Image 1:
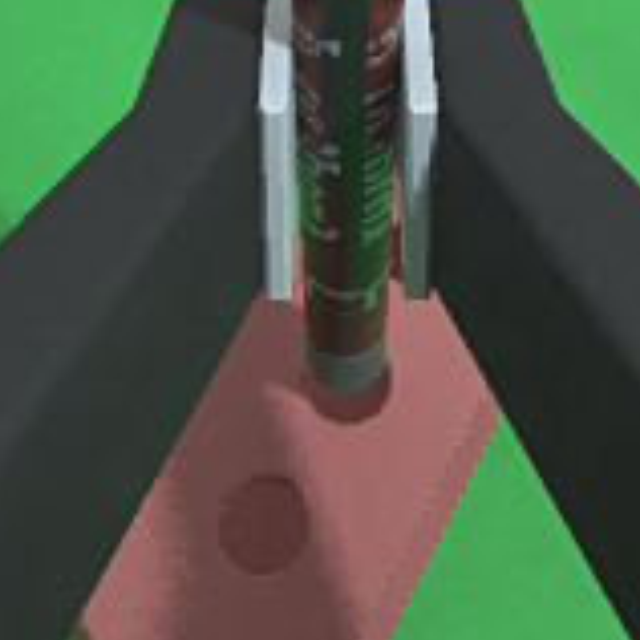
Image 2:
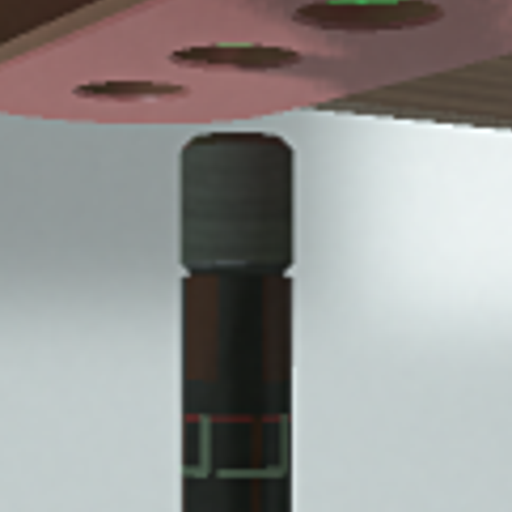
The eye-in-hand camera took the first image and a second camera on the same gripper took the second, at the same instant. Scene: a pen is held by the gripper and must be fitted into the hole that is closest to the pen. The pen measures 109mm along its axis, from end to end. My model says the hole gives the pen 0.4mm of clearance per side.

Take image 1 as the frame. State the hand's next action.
It's lined up and straight, so slide it straight in.
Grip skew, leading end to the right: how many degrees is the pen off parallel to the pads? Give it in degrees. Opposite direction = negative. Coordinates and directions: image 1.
-0.2
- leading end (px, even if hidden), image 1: (345, 355)
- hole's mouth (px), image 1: (346, 378)
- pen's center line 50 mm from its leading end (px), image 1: (347, 131)
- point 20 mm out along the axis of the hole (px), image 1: (346, 305)
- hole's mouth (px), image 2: (235, 58)
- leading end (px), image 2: (237, 138)
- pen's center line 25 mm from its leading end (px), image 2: (236, 455)
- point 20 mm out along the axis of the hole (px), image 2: (236, 314)
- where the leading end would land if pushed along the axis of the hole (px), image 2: (237, 58)
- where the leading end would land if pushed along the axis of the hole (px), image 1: (345, 377)
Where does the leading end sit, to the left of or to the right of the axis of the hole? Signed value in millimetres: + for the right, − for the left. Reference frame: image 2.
0.1
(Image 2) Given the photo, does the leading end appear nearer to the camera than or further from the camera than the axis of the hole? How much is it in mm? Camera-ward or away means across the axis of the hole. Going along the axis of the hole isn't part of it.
further, 0.2 mm
